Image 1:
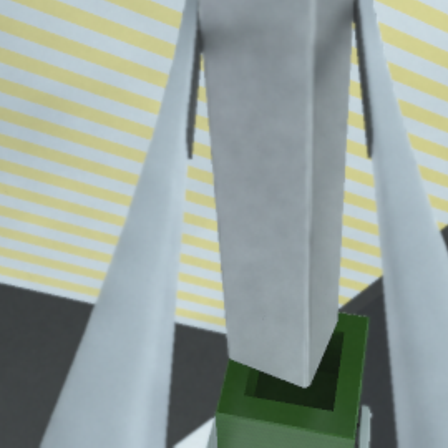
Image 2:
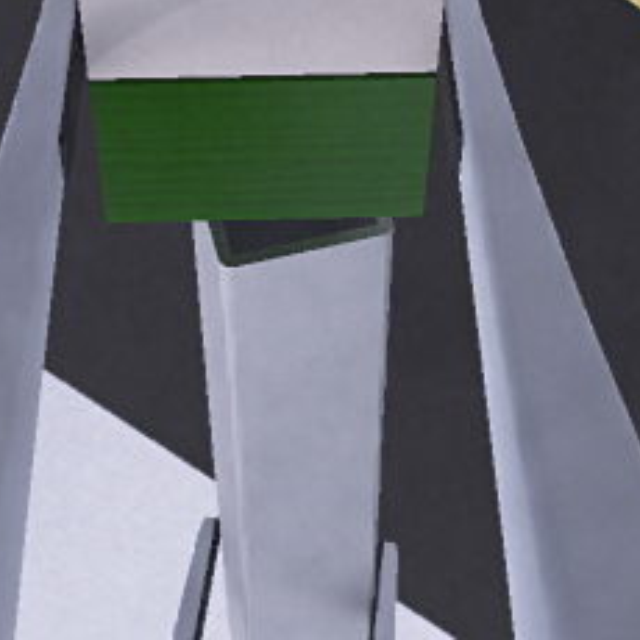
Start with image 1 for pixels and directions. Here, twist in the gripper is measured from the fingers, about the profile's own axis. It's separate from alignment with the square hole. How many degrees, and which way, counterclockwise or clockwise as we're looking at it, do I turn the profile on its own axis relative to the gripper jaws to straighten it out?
23 degrees counterclockwise
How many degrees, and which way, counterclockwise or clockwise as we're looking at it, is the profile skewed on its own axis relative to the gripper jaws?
23 degrees clockwise
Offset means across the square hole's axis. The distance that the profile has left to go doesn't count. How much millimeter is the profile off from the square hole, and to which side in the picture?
2.9 mm to the left
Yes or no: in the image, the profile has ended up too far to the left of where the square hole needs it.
Yes
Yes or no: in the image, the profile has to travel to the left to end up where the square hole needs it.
No
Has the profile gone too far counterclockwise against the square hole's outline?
No
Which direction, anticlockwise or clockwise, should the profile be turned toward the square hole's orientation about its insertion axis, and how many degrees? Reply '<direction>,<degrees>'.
anticlockwise,13
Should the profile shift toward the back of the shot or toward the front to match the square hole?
Toward the back
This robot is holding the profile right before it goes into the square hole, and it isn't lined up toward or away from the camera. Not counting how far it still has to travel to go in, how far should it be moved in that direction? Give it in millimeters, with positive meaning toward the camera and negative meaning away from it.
-0.7 mm
